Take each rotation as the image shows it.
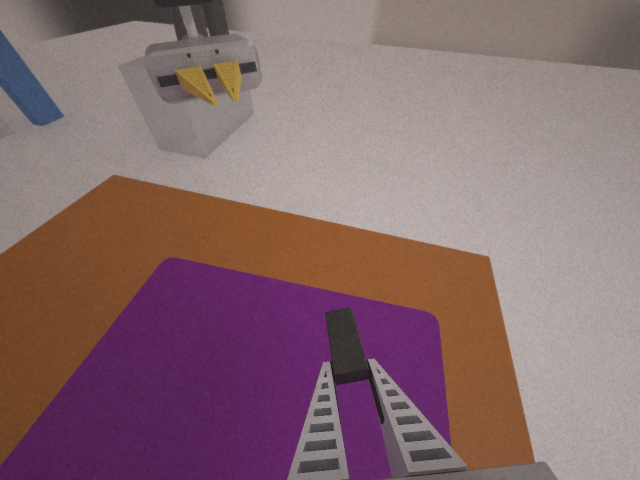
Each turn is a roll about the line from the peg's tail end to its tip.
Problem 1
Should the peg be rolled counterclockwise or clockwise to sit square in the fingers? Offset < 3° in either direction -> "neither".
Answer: clockwise
